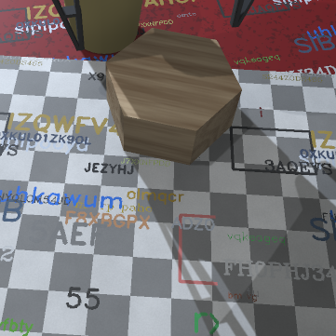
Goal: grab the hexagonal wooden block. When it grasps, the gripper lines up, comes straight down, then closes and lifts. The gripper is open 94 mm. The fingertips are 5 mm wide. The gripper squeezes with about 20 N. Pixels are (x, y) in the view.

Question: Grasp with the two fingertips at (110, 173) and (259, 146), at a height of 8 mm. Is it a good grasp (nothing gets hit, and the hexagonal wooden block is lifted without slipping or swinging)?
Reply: No
